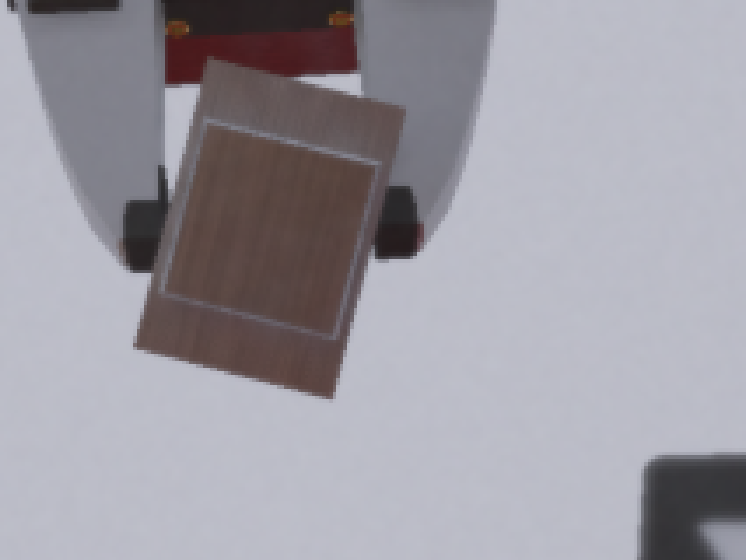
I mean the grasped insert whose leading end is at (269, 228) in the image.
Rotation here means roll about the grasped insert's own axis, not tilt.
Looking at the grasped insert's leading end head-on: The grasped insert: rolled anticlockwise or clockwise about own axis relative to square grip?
clockwise

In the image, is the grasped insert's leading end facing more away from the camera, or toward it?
toward

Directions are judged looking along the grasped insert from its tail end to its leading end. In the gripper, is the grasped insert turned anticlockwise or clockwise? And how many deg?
18° anticlockwise
